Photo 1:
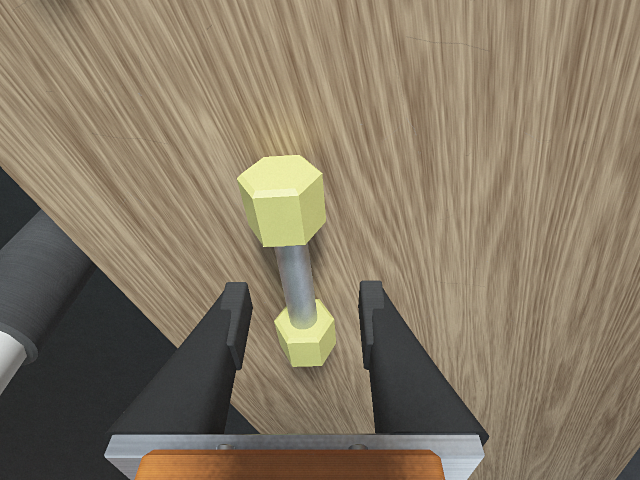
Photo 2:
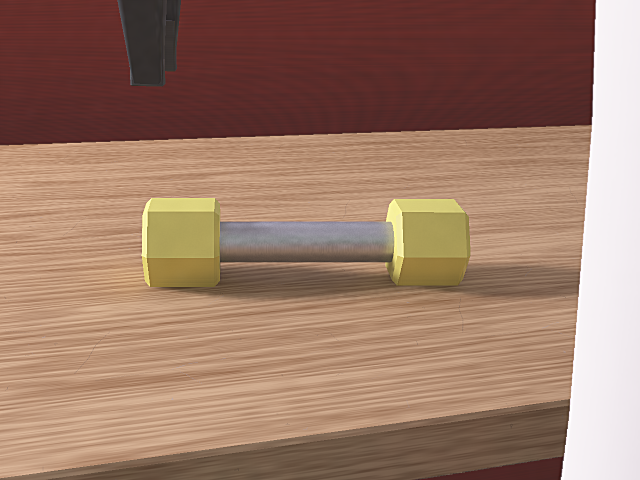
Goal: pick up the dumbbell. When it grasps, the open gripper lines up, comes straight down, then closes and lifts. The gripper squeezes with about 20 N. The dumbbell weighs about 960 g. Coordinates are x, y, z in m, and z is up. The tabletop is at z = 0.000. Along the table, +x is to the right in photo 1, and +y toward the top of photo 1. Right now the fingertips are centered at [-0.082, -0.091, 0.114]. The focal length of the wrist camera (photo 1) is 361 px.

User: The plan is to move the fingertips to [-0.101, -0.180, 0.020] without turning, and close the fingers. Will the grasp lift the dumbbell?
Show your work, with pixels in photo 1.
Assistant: Open fingertips: [258, 276] and [316, 276]
Their height above the table: 0.020 m
Way in: clear.
The fingers overlap it by 0.014 m from their tips.
Width at the pads: 0.023 m
Once gripped, the pads press on it head-on.
Weight: about 960 g
Center of mass: [296, 277], 0.001 m horizontally from the middle of where it's gripped
The pads can hold that.
Answer: Yes.

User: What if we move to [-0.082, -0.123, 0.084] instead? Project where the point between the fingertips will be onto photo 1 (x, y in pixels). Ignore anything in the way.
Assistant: [308, 289]

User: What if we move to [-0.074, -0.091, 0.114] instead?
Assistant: [322, 294]

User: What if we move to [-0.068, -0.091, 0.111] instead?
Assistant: [336, 289]

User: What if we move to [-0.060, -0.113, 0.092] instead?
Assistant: [350, 289]

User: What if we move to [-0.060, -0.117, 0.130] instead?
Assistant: [354, 364]

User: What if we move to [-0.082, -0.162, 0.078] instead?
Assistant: [310, 325]

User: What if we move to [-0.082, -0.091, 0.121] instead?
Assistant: [303, 309]

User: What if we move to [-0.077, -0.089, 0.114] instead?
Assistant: [316, 292]
